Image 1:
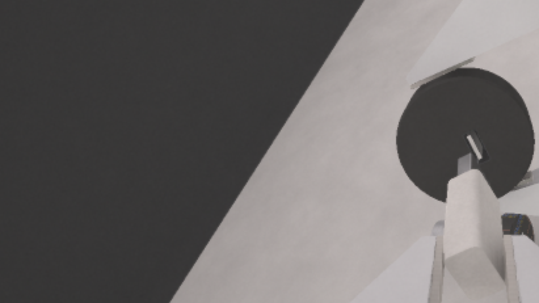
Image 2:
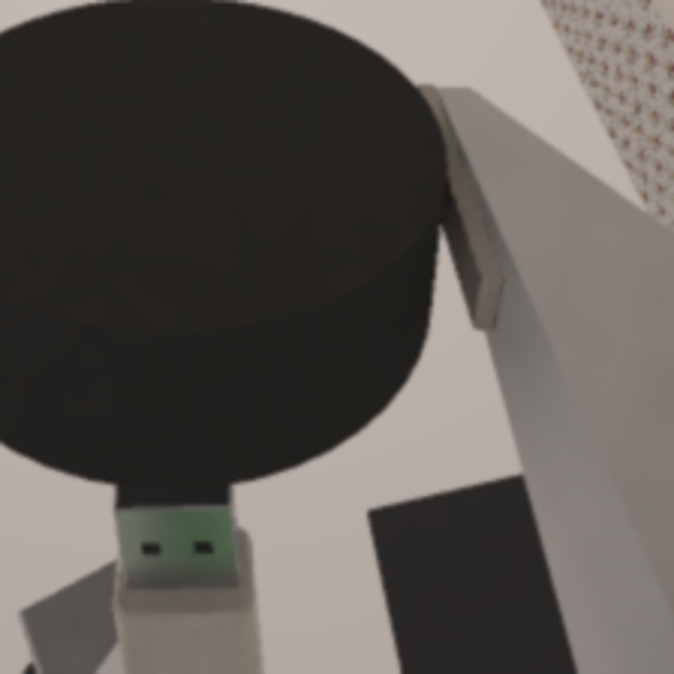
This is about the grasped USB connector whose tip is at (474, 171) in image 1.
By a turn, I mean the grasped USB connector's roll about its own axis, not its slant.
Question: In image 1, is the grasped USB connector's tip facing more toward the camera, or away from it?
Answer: Away

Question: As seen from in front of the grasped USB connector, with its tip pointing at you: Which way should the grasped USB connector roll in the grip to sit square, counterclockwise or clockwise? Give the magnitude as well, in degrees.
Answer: Counterclockwise, 28°

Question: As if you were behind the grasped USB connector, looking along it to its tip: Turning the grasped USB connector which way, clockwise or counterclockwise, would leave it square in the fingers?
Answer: Clockwise
